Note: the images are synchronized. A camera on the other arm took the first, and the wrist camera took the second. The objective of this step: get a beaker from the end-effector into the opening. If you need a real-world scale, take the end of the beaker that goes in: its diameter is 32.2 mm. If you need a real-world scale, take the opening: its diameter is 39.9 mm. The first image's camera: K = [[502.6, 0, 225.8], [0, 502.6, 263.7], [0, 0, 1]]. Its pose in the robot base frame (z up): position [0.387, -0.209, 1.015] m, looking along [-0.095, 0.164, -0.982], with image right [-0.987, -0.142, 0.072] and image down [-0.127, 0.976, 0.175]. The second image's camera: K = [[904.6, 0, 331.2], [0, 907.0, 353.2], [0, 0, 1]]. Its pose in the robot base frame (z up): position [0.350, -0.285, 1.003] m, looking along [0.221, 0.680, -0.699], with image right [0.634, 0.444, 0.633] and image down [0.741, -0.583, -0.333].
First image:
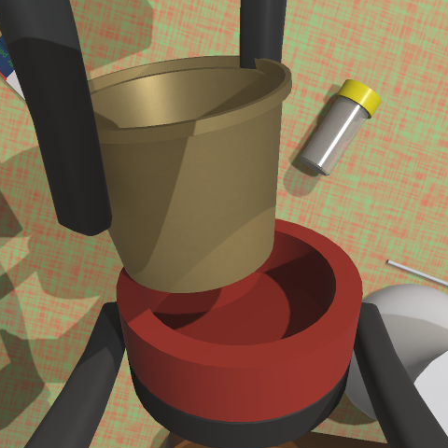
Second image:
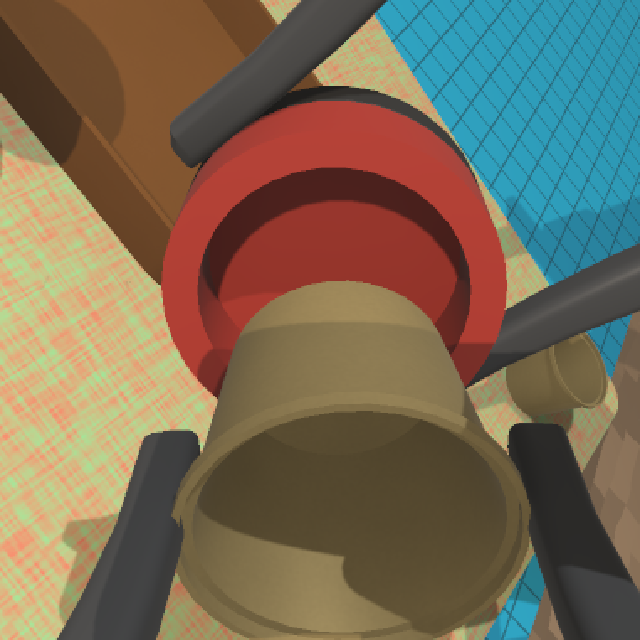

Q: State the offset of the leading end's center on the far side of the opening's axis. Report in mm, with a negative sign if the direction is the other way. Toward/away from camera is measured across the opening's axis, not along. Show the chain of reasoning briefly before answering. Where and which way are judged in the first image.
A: The first image: leading end at (198, 246), opening at (238, 276)
The second image: leading end at (338, 374), opening at (334, 299)
Let g be the gap along the axis, d the offset away from the first image's camera, and s the offset to the right in the first image
s ≈ -8.3 mm
In the first image it looks 6.5 mm out along the axis: 0.79 g + 0.61 d + 0.03 s = 6.5
In the second image it looks 0.8 mm across the axis (right is positive): -0.74 d - 0.67 s = 0.8
Solving: g = 3.6 mm, d = 6.4 mm
Final answer: +6.4
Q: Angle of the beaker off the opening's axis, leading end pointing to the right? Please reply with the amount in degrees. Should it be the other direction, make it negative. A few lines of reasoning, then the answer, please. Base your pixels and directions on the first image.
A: Leading end at (198, 246)
30 mm back along its center line: (173, 107)
If it were straight, that would be at (189, 107)
The difference has a component of 16.6 px to the left
At about 5.57 px/mm, that's 16.6 / 5.57 = 3.0 mm
Its rear end leans asin(3.0 / 30) = 6° that way, so its leading end points to the right
Final answer: +6
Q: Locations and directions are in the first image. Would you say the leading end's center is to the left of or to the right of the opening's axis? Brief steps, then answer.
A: Leading end at (198, 246), opening at (238, 276)
Gap along the axis ≈ 3.5 mm
Pushed straight in, it lands at (199, 260)
Its miss has a component of 38.9 px to the left
Scale that way ≈ 4.7 px/mm
Offset = 38.9 / 4.7 = 8.3 mm
Final answer: left
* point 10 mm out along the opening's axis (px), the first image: (238, 236)
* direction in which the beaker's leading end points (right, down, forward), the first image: [0.12, 0.82, 0.56]
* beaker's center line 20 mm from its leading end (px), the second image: (345, 466)
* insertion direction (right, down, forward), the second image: [0.01, -0.50, 0.86]
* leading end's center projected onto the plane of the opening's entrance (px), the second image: (338, 361)
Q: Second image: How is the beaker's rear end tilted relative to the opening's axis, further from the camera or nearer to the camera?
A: further
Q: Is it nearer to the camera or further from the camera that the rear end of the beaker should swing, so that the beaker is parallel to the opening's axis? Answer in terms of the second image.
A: nearer
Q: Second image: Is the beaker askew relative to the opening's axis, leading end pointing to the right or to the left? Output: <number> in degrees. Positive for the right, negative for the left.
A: -3
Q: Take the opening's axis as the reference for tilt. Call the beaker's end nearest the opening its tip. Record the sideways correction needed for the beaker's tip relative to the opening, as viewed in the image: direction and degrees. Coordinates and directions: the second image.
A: Right, 3°
